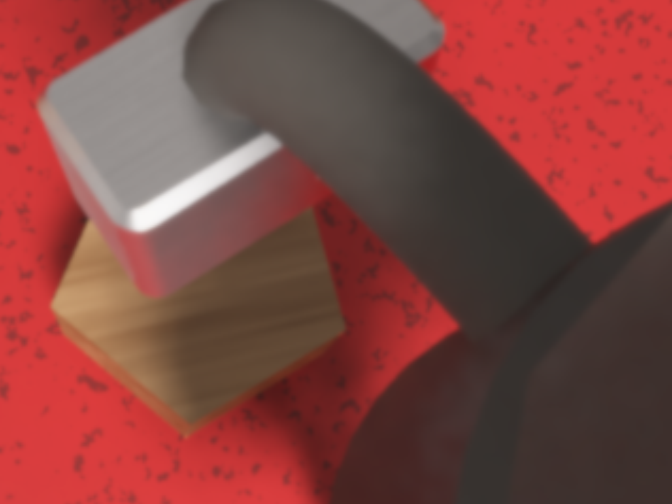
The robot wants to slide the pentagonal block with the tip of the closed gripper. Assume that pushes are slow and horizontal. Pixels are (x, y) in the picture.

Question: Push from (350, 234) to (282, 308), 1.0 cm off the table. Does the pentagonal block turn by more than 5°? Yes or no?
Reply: Yes
